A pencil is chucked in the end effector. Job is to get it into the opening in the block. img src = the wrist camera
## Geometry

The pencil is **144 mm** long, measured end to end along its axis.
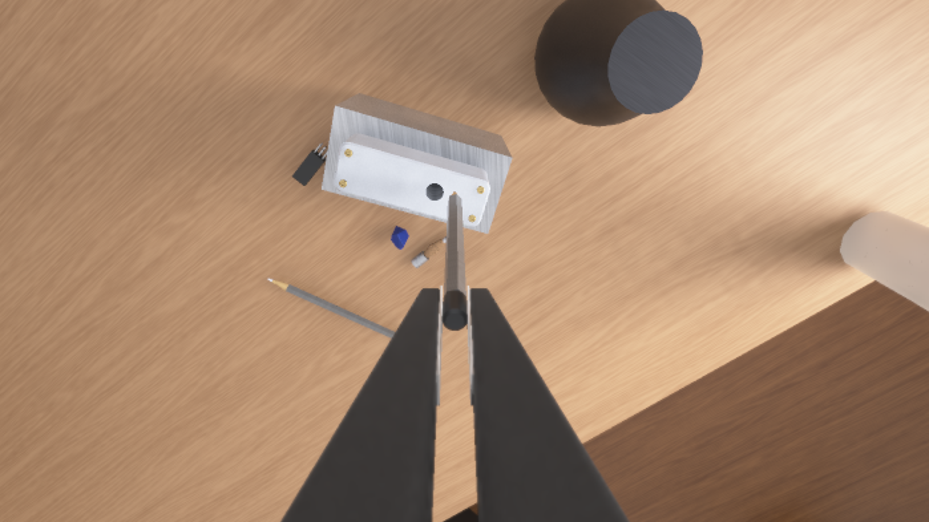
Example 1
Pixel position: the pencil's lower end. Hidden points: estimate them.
(454,191)
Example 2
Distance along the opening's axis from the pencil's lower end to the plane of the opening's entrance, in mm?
Hard to tell at this size: probably 0 to 19 mm. A closer look would help.
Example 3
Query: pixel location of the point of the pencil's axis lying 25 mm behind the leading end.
(454,204)
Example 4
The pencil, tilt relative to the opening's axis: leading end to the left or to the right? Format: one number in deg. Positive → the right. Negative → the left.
0
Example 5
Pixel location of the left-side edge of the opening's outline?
(425,192)
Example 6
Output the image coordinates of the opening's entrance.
(434,192)
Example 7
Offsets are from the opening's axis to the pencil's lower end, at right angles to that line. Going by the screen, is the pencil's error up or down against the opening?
The error is up on the screen.
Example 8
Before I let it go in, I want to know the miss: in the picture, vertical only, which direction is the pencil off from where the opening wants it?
Up
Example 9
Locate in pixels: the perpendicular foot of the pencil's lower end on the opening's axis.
(434,196)
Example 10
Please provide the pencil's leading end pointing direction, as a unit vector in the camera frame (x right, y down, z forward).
[-0.03, -0.45, 0.89]
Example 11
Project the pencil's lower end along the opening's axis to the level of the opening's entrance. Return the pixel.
(454,187)
